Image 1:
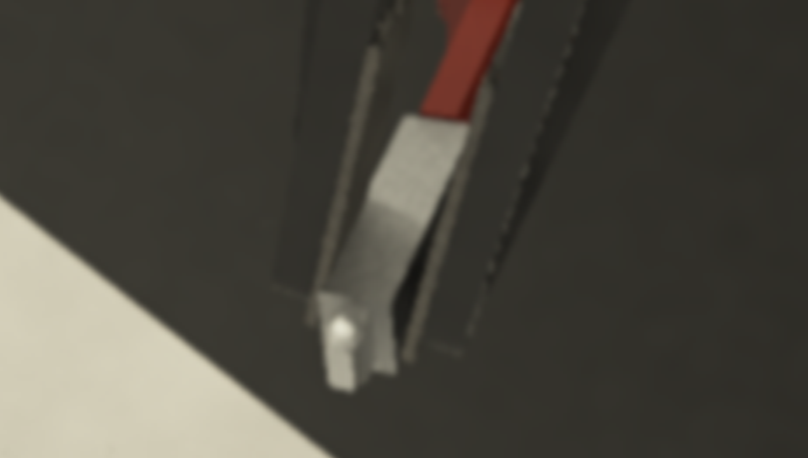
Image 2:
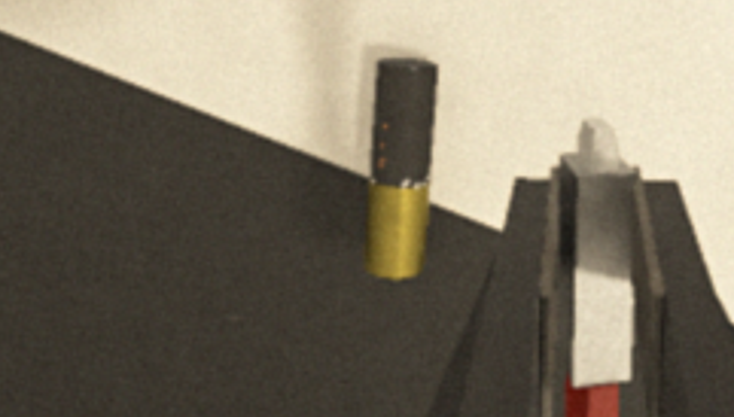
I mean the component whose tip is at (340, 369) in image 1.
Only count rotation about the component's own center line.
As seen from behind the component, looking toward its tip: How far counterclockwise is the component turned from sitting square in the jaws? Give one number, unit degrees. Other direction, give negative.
-14.5
